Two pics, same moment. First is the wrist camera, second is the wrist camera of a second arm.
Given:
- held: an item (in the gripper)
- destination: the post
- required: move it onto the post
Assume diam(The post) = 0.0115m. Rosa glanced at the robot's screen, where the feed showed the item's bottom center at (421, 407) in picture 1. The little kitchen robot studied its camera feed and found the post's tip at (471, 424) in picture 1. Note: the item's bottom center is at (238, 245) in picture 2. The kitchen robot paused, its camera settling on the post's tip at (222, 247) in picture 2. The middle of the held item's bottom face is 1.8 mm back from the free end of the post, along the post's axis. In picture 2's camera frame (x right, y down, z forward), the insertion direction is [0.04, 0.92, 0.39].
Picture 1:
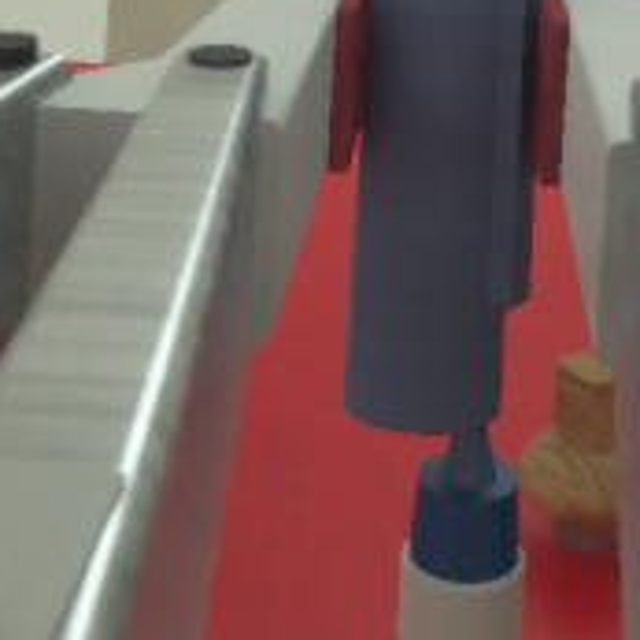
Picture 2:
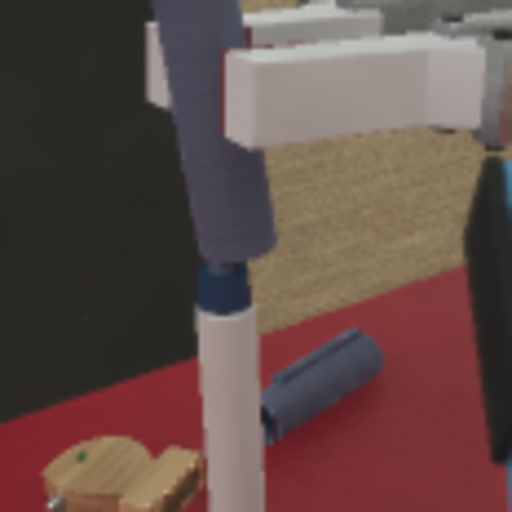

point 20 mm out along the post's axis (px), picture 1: (483, 225)
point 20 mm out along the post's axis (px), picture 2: (216, 154)
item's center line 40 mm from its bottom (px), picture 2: (205, 56)
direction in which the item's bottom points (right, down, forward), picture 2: [0.15, 0.88, 0.44]
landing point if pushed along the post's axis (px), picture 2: (239, 254)
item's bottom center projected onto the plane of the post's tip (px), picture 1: (420, 426)
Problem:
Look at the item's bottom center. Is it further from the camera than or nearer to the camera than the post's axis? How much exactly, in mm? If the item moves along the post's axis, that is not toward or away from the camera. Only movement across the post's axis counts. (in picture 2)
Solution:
nearer, 4 mm
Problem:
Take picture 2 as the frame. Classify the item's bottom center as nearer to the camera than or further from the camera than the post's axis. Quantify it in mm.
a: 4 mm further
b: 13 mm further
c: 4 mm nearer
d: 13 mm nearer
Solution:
c
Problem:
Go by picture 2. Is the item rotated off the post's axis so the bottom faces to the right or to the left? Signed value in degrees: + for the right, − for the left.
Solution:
6
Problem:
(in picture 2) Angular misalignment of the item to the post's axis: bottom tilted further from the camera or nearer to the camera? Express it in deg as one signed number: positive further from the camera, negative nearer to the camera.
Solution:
4
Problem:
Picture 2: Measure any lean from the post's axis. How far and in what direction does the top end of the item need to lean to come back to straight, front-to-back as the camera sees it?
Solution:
4° away from the camera
